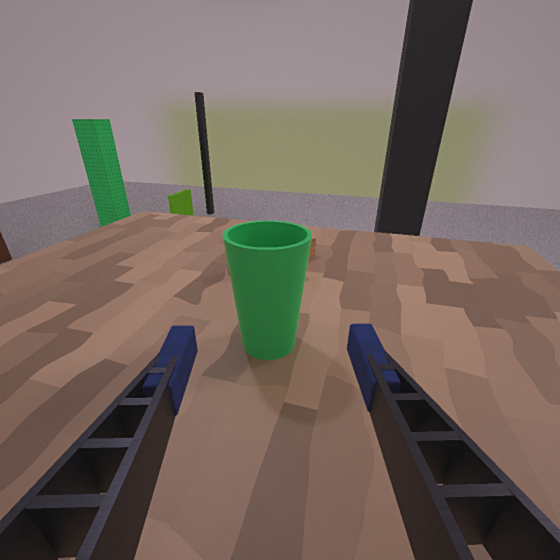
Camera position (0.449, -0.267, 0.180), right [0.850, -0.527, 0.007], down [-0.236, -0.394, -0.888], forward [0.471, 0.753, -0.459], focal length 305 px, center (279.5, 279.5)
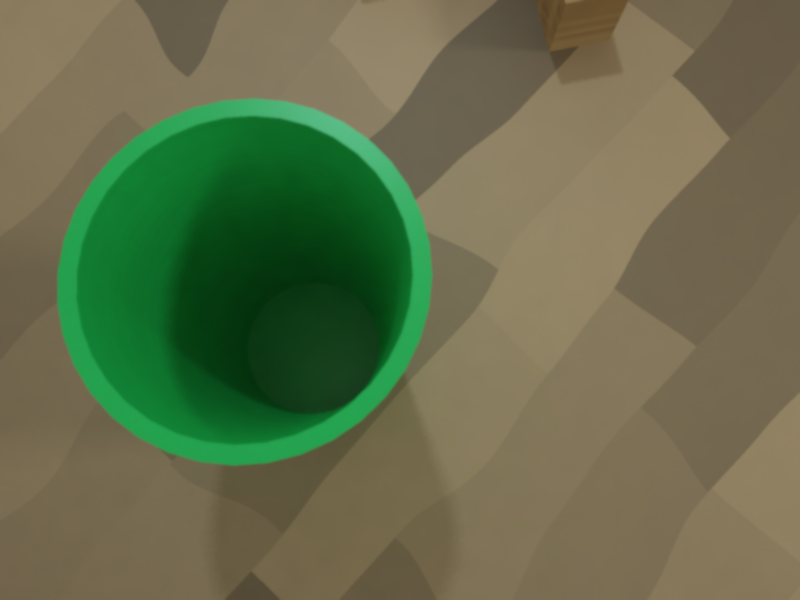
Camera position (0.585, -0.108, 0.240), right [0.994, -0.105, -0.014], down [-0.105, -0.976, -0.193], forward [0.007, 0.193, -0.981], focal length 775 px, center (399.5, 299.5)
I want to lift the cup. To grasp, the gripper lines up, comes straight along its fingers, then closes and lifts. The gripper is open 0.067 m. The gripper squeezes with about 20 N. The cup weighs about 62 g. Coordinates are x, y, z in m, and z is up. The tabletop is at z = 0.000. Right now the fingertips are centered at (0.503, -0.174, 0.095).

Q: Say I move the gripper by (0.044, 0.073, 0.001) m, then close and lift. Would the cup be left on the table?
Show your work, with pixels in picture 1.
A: Open fingertips: (224, 259) and (322, 258)
Their height above the table: 0.096 m
Way in: clear.
The fingers overlap it by 0.004 m from their tips.
They only catch its edge, so the first finger pushes it aside.
Answer: Yes.

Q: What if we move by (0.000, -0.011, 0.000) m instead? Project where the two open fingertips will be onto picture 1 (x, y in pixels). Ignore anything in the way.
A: (205, 353) and (366, 351)

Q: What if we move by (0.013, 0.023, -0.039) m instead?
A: (212, 363) and (328, 361)
